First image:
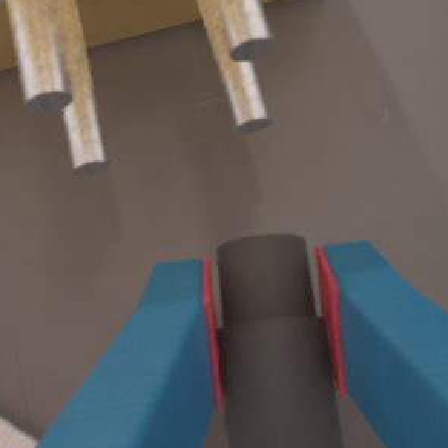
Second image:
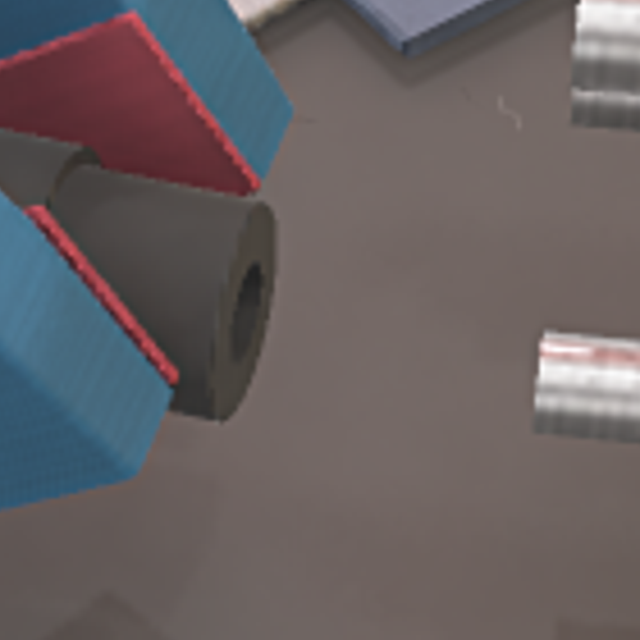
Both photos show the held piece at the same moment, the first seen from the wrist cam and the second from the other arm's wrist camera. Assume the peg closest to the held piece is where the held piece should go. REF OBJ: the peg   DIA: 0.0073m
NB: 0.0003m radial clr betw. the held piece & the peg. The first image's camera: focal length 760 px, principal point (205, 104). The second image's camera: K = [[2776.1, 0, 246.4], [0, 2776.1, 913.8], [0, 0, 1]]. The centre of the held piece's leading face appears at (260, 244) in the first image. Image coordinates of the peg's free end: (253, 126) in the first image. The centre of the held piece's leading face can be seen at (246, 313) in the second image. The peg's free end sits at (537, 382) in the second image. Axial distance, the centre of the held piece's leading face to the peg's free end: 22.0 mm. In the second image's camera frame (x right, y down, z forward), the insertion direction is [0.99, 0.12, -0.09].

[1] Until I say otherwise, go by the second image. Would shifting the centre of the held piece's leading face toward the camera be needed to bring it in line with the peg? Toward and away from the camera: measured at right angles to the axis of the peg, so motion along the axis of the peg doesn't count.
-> yes
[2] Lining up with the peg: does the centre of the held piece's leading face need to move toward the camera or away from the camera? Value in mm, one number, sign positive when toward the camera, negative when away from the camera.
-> 4.1
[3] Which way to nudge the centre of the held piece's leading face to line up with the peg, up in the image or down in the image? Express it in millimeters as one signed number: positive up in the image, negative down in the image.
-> -2.8
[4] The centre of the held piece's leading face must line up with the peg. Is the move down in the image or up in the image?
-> down
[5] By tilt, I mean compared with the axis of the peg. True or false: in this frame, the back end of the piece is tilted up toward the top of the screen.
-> True
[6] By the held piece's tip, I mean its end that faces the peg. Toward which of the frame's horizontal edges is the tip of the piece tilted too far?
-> Toward the bottom edge
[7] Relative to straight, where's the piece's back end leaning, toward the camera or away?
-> It's leaning away from the camera.
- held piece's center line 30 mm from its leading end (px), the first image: (282, 422)
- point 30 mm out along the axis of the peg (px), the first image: (299, 279)
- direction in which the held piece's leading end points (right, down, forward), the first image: [-0.09, -0.92, 0.38]
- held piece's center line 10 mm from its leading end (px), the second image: (118, 286)
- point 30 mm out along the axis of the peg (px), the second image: (128, 341)
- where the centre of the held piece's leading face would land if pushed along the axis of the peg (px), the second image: (542, 343)
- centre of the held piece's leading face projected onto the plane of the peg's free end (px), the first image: (229, 134)
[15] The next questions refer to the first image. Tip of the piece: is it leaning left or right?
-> Right.
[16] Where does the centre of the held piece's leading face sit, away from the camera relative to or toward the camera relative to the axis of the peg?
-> away
